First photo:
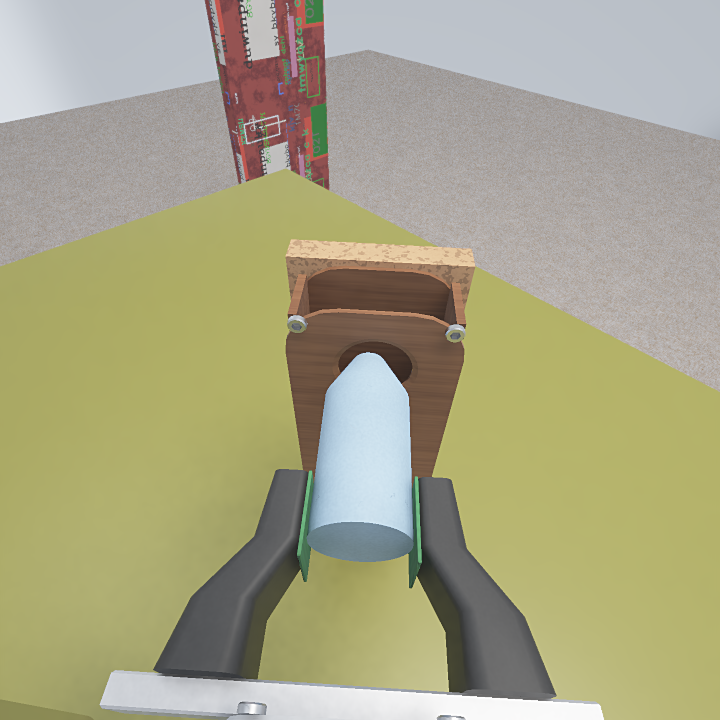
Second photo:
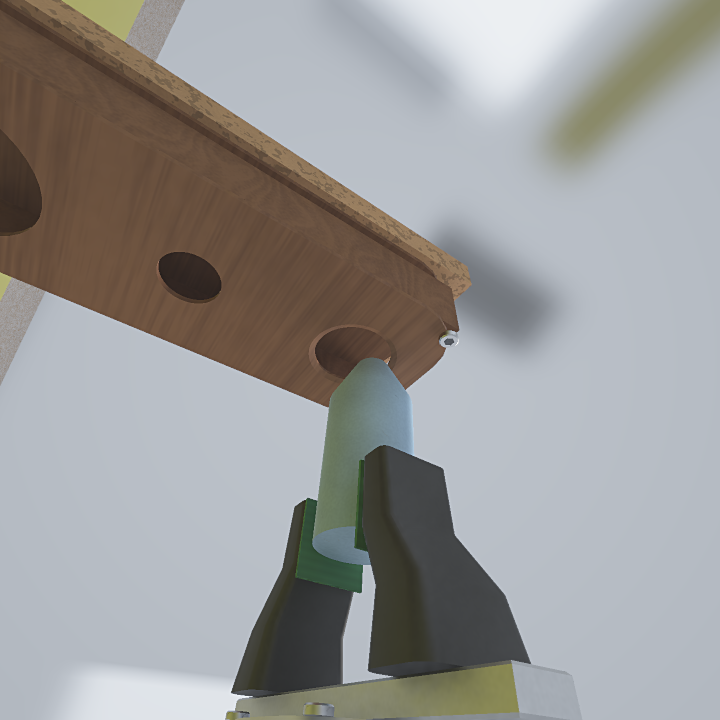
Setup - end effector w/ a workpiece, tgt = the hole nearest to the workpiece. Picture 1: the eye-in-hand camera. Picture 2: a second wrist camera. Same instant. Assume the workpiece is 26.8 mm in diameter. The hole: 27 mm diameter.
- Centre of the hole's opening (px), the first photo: [374, 370]
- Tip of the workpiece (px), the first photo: [368, 363]
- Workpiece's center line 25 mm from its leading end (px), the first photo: [365, 424]
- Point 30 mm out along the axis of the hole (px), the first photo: [371, 440]
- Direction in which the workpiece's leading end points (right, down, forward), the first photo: [0.05, -0.73, 0.68]
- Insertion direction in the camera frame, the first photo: [0.07, -0.72, 0.69]
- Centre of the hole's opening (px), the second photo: [352, 357]
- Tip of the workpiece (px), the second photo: [372, 368]
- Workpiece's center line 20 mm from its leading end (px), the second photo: [370, 415]
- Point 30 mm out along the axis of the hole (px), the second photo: [348, 428]
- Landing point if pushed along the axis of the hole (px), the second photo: [372, 361]
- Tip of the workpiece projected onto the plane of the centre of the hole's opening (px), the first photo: [369, 356]

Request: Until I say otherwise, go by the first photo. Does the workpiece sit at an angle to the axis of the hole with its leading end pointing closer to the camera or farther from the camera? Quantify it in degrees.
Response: 0.9 degrees closer

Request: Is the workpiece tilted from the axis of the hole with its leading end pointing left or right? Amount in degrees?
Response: 0.9 degrees left

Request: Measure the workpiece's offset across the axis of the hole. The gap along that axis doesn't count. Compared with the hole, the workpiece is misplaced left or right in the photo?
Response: Left

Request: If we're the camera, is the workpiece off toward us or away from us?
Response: toward us

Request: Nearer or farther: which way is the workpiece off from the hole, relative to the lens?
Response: Nearer

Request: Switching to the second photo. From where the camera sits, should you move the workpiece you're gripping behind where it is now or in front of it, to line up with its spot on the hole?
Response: In front

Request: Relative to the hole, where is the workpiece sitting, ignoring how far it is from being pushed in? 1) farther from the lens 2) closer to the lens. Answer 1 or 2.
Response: 1
